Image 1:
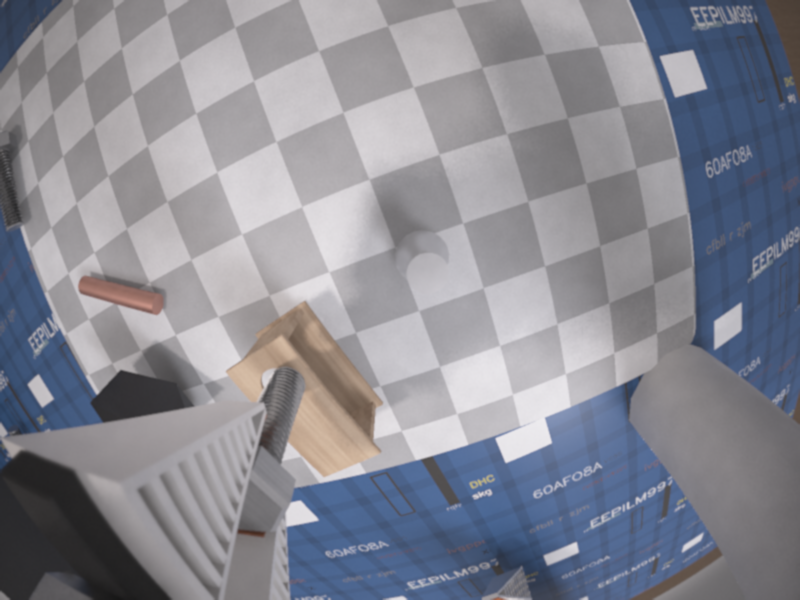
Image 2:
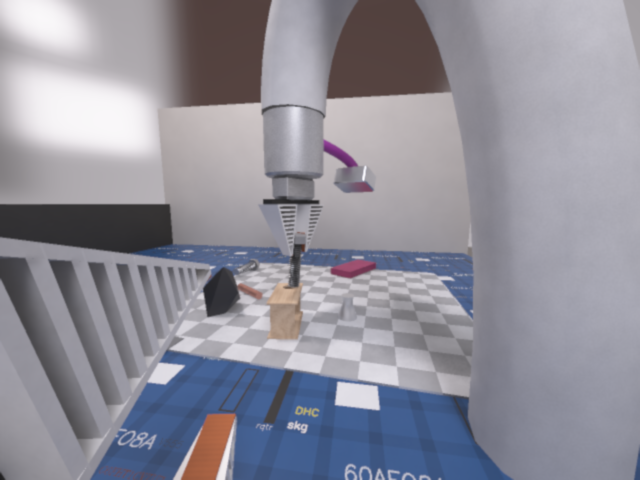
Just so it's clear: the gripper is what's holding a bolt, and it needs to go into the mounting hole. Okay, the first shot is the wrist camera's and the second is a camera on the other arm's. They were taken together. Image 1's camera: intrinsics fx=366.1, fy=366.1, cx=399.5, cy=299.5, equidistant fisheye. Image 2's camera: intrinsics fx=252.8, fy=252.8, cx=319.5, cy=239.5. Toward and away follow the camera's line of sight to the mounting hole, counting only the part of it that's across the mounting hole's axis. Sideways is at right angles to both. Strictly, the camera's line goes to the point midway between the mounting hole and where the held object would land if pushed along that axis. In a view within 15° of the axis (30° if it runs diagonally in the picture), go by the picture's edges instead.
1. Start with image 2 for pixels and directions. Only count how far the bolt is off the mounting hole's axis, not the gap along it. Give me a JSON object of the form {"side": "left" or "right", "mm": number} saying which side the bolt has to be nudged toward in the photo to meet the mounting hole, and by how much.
{"side": "left", "mm": 6}
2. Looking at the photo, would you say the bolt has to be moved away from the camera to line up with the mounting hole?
Yes
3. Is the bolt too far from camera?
No
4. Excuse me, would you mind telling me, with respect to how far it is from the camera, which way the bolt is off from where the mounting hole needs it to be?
Too near the camera
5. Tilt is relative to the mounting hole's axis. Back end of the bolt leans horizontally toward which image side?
Right
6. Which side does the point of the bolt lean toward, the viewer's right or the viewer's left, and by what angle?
The viewer's left, 3.7°
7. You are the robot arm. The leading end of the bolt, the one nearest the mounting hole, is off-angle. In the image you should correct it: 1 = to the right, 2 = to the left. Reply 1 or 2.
1
